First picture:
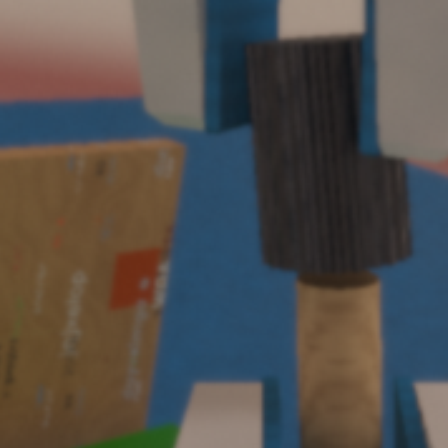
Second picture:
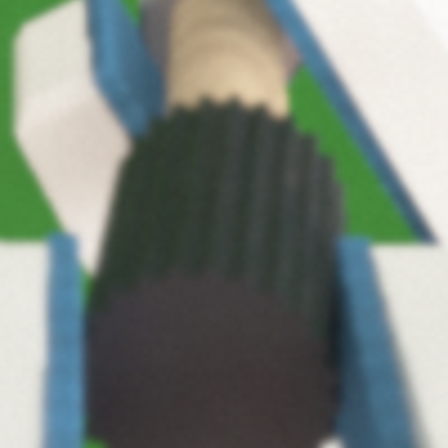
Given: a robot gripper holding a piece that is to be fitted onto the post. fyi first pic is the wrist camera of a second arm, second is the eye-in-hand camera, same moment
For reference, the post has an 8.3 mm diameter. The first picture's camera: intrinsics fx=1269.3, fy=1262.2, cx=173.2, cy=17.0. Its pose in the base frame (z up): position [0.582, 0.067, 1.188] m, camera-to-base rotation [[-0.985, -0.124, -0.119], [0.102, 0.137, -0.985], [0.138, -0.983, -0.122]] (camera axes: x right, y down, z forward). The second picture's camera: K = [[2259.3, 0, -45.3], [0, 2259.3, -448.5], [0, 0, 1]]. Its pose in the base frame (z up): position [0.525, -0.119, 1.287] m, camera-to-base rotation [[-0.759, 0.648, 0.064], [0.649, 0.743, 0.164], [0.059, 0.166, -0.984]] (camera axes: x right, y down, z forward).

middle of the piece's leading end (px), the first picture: (337, 256)
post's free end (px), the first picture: (337, 277)
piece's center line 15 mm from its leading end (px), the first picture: (325, 106)
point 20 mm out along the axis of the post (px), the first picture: (334, 78)
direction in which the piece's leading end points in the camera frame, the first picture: [0.08, 1.00, 0.02]
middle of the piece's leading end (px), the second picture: (229, 201)
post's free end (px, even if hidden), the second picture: (229, 184)
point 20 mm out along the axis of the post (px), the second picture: (234, 357)
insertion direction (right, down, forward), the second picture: [0.10, -0.22, 0.97]
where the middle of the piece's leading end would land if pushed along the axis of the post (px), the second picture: (228, 184)
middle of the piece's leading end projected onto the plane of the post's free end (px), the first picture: (337, 277)
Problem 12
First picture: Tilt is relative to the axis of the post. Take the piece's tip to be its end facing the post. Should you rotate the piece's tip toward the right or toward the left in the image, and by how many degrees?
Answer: Toward the left, 4°
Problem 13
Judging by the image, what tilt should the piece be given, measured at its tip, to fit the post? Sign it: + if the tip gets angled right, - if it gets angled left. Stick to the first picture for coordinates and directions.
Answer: -4°
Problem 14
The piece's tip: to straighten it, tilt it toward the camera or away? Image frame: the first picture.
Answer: Away, by 3°.
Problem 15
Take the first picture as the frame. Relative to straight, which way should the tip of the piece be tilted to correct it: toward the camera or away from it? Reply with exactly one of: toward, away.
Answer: away
